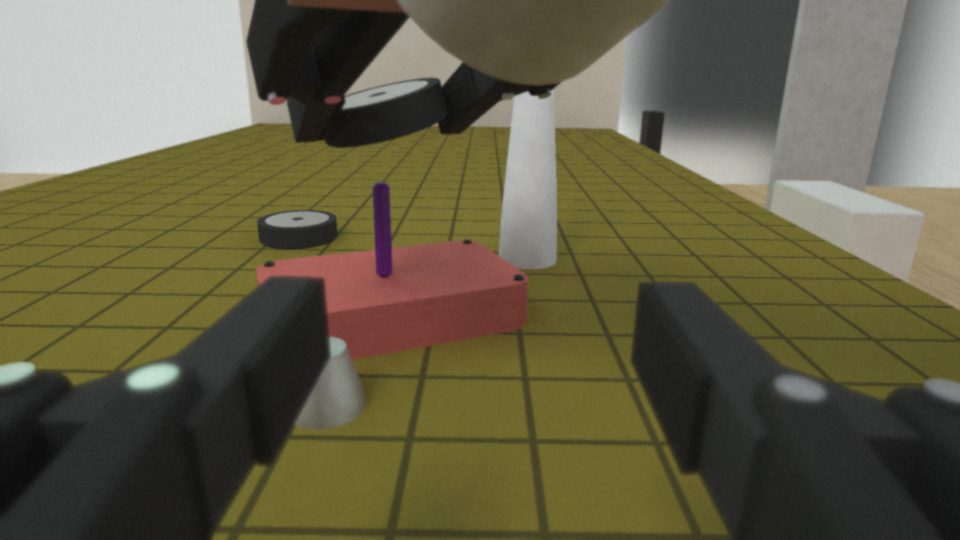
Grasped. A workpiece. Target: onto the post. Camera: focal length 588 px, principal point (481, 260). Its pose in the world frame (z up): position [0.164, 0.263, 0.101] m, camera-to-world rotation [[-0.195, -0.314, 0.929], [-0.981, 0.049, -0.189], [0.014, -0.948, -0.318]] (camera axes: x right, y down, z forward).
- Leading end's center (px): (387, 128)
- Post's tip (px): (380, 182)
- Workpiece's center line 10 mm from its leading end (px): (379, 100)
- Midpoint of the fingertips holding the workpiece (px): (380, 118)
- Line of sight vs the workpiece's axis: 80°
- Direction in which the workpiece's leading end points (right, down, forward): [0.21, 0.88, 0.42]
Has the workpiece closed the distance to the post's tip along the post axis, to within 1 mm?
No
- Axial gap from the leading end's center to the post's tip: 21 mm
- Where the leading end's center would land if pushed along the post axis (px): (389, 186)
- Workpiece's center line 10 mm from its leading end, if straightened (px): (386, 99)
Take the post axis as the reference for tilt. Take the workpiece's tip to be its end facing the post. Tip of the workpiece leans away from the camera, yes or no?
Yes
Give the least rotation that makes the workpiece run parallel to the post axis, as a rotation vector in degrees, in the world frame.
[14, 4, 0]
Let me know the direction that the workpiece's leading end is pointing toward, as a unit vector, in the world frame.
[0.07, -0.24, -0.97]
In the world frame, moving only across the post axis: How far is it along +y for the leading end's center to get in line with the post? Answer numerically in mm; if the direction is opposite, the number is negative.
+3
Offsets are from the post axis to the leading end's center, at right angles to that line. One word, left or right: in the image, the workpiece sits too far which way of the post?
right
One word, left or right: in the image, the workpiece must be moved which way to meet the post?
left
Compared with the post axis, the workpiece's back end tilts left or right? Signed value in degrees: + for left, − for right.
+14
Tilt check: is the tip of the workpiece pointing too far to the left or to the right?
right
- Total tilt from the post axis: 15°
